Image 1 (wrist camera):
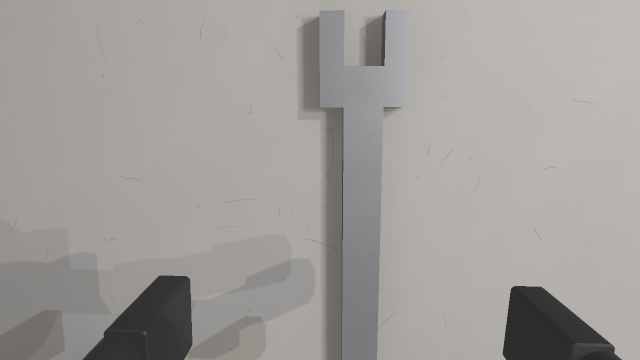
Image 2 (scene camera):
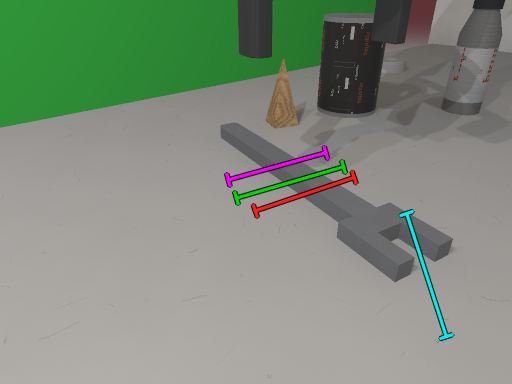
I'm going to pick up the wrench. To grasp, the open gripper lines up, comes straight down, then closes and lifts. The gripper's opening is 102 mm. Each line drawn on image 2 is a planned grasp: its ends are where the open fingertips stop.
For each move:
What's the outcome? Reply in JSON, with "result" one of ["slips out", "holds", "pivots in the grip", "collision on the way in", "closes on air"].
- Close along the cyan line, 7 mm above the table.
{"result": "collision on the way in"}
